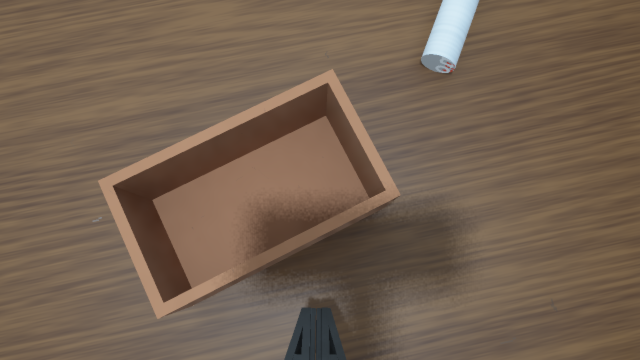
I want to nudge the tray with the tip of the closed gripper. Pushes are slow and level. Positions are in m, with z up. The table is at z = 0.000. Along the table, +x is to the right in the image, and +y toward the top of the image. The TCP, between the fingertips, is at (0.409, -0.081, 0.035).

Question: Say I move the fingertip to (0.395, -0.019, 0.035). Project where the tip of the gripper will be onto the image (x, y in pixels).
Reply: (280, 154)

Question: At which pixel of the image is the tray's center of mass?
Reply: (258, 197)

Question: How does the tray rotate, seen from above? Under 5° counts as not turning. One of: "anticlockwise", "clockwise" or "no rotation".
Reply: anticlockwise
